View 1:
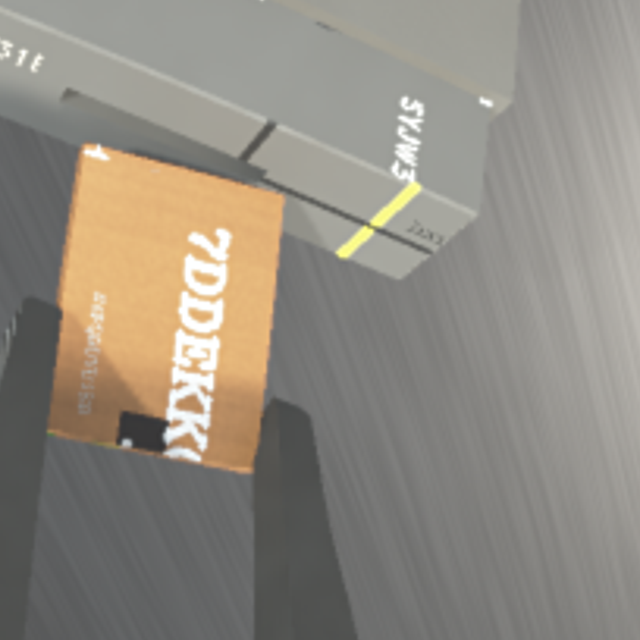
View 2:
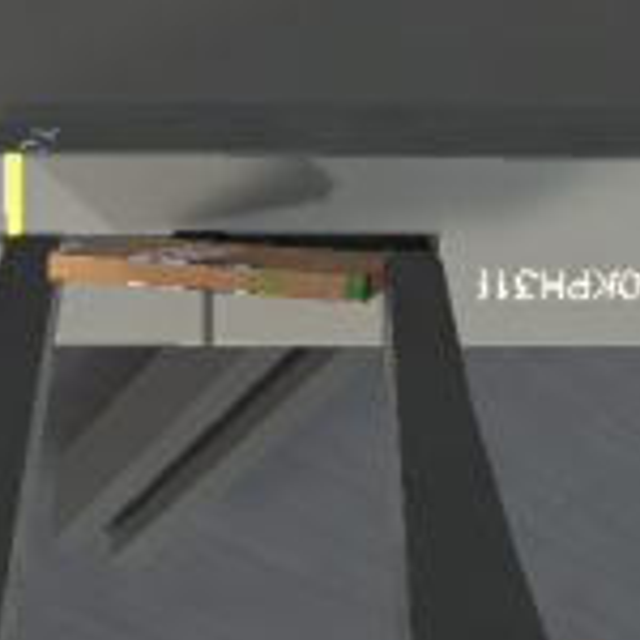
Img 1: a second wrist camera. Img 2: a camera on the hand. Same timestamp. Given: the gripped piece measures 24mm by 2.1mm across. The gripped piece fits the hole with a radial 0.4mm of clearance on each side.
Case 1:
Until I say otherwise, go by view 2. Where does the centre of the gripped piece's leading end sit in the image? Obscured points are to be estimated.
(272, 257)

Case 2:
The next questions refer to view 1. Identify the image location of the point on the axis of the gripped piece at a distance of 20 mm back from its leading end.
(162, 343)

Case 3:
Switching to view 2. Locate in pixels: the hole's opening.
(306, 247)

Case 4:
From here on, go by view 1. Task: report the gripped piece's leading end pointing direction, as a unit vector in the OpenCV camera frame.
[0.13, -0.96, 0.26]

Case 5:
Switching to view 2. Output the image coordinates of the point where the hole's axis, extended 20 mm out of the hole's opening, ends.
(312, 302)

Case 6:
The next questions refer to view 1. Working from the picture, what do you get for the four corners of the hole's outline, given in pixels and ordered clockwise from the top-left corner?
(66, 87), (268, 171), (257, 182), (59, 100)

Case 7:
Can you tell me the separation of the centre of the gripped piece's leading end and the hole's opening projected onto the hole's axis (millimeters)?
3.6

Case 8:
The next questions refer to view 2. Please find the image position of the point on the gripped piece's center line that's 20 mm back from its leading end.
(232, 268)

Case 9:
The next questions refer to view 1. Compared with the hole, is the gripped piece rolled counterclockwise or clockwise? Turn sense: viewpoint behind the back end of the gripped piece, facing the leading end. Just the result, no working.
Clockwise

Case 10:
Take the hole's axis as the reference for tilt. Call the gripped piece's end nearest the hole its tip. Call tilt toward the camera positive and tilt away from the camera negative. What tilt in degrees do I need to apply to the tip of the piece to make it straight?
-13°

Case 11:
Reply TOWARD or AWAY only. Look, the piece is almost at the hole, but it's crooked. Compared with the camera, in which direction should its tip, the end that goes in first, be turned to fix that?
AWAY

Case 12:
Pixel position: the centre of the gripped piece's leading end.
(184, 171)

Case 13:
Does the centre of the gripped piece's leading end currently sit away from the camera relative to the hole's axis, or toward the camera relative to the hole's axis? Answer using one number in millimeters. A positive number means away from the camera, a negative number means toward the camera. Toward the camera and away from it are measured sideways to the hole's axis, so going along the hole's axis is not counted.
0.6

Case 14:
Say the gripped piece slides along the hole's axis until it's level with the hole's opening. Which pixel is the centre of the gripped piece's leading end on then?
(190, 145)

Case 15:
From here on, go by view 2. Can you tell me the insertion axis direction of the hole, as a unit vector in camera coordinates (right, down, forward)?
[0.06, -0.21, 0.98]

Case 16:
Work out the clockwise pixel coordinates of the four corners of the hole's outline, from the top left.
(172, 231), (440, 232), (439, 263), (172, 261)

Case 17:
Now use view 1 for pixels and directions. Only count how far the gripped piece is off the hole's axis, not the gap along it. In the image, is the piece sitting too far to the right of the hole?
Yes

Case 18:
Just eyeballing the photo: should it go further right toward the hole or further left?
It should go further left.

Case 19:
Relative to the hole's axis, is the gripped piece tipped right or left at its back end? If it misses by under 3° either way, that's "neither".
Right

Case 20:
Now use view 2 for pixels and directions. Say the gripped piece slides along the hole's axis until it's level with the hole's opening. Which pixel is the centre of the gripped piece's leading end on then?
(272, 248)

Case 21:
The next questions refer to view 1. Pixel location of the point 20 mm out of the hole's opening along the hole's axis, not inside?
(124, 284)

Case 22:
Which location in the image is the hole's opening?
(164, 135)

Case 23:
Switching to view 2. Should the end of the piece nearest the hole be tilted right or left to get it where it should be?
left
